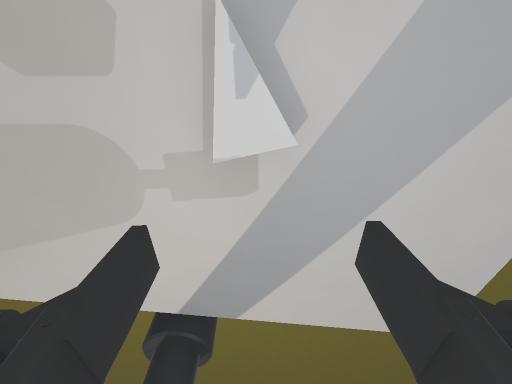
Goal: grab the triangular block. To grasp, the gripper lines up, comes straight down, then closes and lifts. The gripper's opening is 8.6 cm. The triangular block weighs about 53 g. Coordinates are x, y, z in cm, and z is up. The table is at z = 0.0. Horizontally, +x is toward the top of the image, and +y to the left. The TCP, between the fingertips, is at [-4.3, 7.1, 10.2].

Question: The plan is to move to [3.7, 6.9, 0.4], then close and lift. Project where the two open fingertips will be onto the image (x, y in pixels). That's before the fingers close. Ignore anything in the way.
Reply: [190, 43] and [327, 40]

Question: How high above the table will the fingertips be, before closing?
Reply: 0.4 cm

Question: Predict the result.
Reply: It's held firmly, and lifts cleanly.
